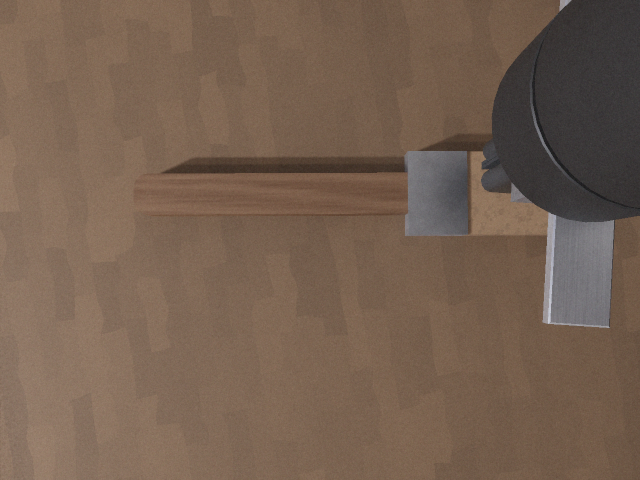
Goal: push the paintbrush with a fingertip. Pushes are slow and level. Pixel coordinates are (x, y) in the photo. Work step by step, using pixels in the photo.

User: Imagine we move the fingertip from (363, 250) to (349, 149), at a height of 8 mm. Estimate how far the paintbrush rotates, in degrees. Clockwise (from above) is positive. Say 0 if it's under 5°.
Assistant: Center of mass: (386, 194)
Looking along the push, its line passes 14 mm left of the center of mass.
Pushing on the left turns it clockwise.
Answer: 22
